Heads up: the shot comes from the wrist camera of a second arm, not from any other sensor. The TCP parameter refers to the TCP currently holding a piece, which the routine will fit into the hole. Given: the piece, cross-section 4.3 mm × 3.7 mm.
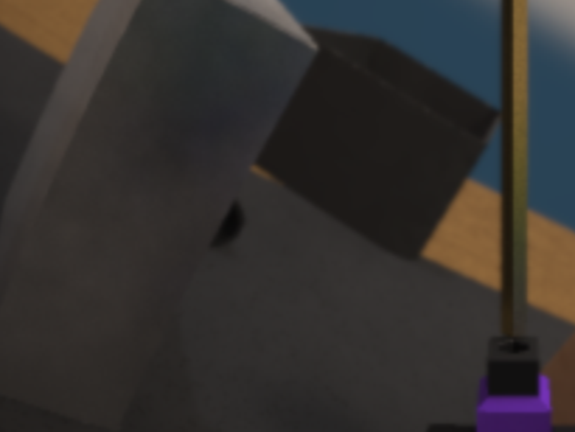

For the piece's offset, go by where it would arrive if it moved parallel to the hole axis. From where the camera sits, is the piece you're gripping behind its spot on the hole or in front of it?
Behind
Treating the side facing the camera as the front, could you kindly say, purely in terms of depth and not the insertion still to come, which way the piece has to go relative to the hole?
Toward the front
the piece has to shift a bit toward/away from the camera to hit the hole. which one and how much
toward, 4.2 mm
